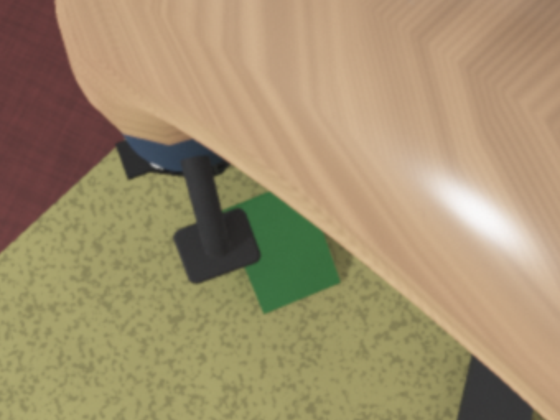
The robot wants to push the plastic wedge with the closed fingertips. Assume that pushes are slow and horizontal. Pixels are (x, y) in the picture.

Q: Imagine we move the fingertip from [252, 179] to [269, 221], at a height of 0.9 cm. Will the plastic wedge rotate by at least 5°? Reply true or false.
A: false
